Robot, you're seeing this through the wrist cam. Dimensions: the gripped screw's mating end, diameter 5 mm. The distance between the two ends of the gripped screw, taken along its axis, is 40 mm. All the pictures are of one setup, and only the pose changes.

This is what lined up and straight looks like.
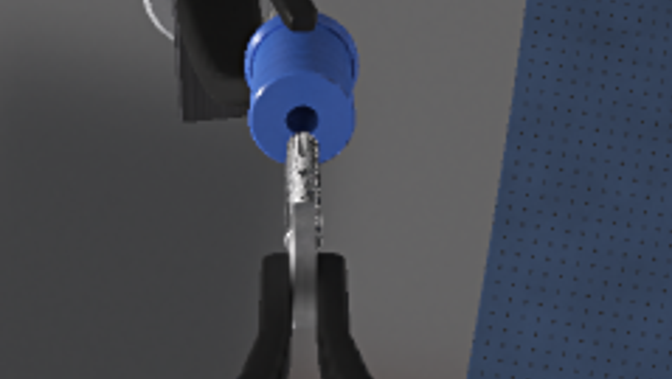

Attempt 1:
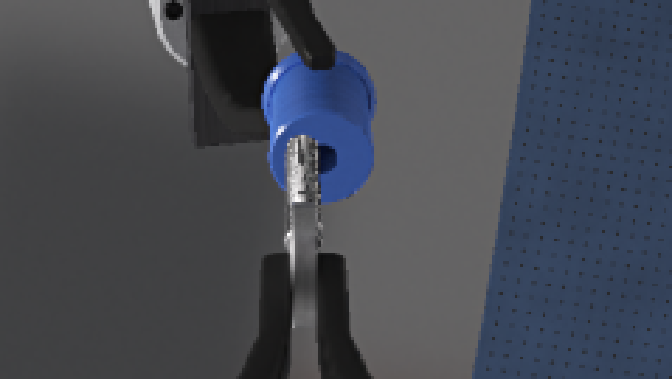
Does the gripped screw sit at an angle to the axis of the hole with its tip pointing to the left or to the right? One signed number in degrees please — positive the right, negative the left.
0
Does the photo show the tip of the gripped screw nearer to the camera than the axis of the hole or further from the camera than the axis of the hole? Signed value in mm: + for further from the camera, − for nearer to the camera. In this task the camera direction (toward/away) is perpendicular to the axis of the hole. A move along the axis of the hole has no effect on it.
-6.5
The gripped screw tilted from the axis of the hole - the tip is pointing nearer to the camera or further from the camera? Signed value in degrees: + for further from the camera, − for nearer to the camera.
0
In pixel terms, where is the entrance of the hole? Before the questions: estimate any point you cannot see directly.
x=321, y=159
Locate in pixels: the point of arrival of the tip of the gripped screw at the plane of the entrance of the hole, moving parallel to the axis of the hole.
x=301, y=123
